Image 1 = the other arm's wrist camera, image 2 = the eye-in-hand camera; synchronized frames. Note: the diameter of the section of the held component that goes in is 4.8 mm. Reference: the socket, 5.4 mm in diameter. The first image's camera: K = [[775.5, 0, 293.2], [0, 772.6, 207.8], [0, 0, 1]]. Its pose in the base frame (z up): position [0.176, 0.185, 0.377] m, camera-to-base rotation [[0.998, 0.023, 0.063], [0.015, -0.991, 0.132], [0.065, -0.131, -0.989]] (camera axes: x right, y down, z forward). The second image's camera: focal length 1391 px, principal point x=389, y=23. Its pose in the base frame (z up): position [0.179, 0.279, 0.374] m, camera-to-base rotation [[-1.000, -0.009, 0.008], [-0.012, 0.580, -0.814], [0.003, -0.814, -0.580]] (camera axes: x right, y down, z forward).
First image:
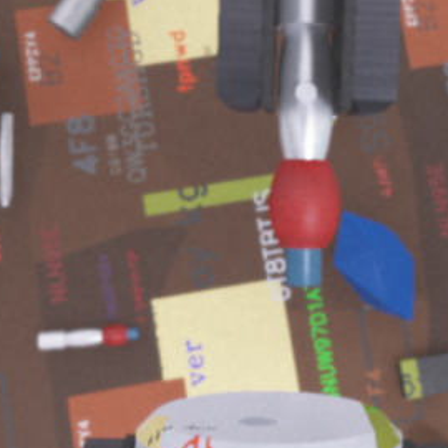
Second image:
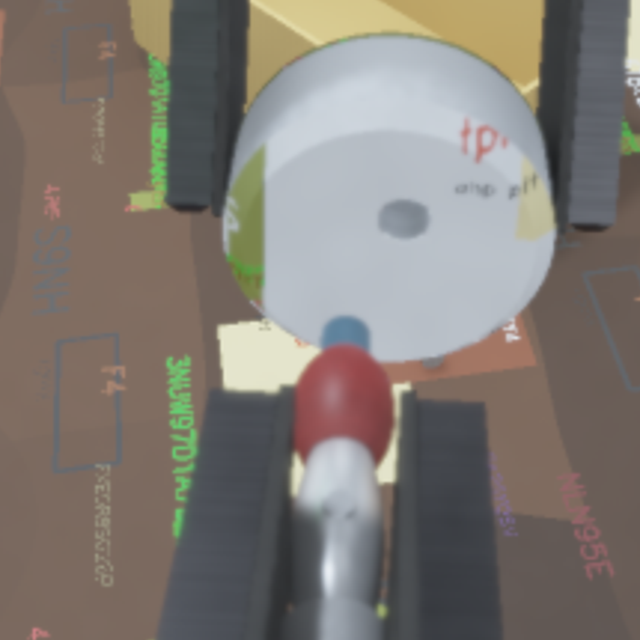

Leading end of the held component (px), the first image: x=303, y=284
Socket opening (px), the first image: x=258, y=420
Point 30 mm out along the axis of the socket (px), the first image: x=263, y=195
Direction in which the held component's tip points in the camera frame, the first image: [-0.01, 1.00, 0.02]
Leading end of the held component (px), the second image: x=346, y=334
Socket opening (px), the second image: x=404, y=220
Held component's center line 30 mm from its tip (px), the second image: x=335, y=592
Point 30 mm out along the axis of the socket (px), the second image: x=403, y=433
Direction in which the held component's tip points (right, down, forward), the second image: [0.00, -0.45, 0.89]
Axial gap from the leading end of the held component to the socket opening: 18.3 mm
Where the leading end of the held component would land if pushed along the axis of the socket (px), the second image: x=352, y=214
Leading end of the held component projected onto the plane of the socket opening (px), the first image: x=300, y=422

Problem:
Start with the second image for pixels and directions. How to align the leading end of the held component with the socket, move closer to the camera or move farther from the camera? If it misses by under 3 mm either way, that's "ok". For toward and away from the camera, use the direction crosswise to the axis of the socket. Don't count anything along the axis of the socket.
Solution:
ok

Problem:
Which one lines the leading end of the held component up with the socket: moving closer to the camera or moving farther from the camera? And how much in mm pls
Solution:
Farther, 0.6 mm

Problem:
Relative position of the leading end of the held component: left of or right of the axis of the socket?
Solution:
Left

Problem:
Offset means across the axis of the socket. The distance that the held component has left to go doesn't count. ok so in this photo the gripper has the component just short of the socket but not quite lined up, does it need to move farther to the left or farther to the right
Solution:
farther to the right

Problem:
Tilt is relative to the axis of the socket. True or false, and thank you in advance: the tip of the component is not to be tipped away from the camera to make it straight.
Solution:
True

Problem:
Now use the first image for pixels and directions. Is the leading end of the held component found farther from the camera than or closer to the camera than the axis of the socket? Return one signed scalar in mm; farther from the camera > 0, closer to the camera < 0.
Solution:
-0.4
